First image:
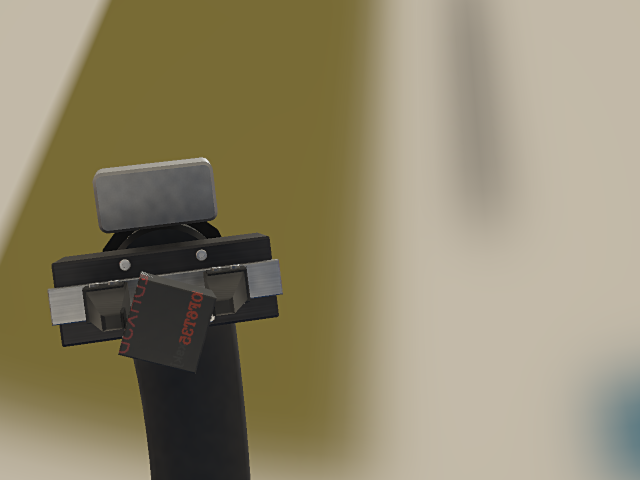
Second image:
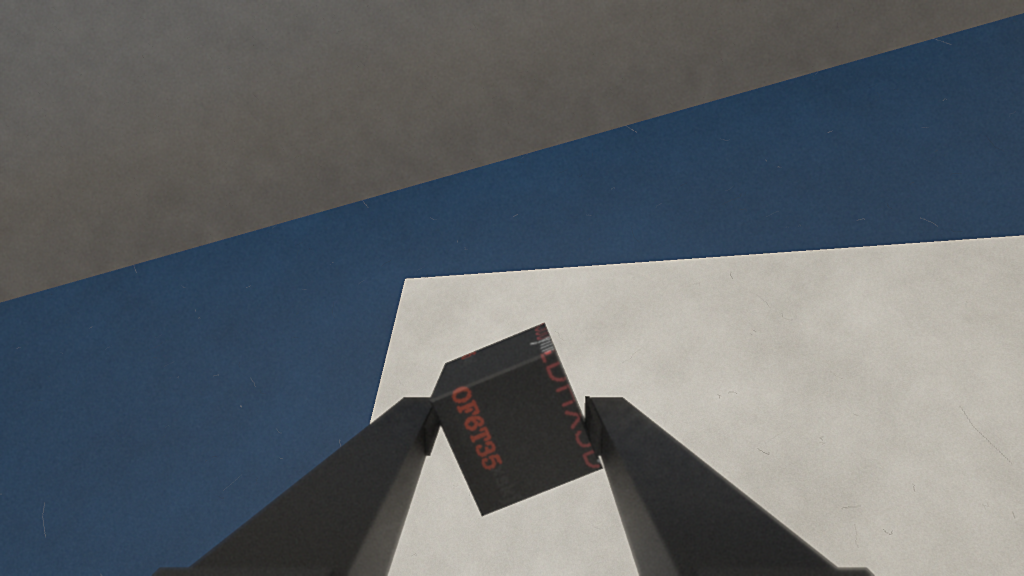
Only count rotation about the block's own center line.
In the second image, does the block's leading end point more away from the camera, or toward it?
Away
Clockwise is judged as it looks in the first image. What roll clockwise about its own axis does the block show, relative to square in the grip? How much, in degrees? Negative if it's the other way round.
23
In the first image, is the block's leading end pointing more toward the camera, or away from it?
Toward
